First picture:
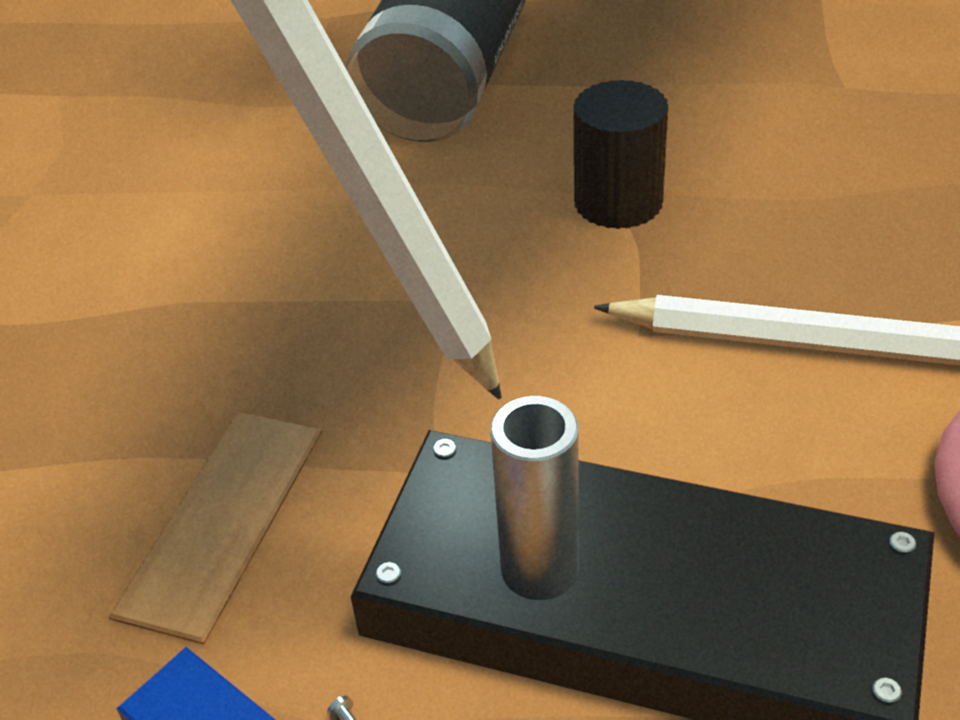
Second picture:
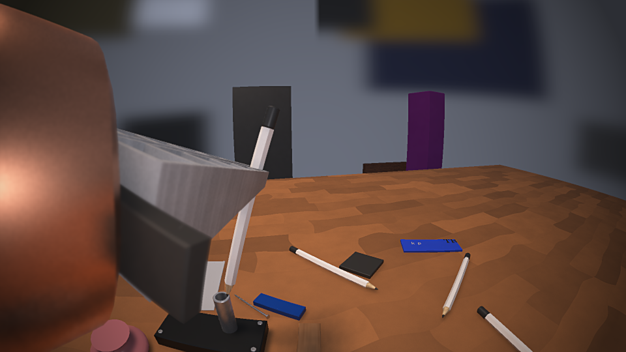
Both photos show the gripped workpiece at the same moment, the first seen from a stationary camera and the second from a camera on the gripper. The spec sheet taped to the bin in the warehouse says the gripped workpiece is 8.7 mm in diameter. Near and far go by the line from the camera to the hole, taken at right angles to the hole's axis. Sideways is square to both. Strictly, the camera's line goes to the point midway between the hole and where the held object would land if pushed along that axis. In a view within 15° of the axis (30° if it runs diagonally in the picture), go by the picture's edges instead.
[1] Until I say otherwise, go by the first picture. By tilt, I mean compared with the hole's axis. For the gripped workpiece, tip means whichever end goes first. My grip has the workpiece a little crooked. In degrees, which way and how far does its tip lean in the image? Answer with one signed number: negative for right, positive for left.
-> -19°

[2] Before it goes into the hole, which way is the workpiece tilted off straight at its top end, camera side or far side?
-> Camera side

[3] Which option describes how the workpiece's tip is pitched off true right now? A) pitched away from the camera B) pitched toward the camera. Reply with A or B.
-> A

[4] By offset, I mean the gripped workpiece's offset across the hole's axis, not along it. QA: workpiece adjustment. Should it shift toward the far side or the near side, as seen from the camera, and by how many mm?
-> Near side, 4.1 mm

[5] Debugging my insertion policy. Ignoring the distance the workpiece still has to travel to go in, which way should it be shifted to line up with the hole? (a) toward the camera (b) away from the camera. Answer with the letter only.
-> a

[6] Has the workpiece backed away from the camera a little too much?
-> Yes

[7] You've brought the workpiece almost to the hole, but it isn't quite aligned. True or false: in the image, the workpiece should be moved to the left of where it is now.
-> False

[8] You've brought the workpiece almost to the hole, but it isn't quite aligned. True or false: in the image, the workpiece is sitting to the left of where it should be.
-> True

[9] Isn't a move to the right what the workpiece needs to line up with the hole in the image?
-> Yes
